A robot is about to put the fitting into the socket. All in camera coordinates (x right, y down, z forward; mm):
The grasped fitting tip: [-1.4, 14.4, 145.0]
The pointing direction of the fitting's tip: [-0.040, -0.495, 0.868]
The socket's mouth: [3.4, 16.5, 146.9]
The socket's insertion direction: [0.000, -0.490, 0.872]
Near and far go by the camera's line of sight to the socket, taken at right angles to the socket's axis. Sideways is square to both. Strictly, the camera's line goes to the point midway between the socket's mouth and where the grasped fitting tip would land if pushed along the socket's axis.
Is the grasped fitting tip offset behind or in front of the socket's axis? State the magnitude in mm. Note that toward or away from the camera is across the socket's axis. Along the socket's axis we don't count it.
In front, 3 mm
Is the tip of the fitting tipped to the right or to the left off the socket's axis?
Left
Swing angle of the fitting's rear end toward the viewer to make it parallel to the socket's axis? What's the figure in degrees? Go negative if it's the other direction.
0
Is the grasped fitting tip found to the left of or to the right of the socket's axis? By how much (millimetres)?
Left, 5 mm
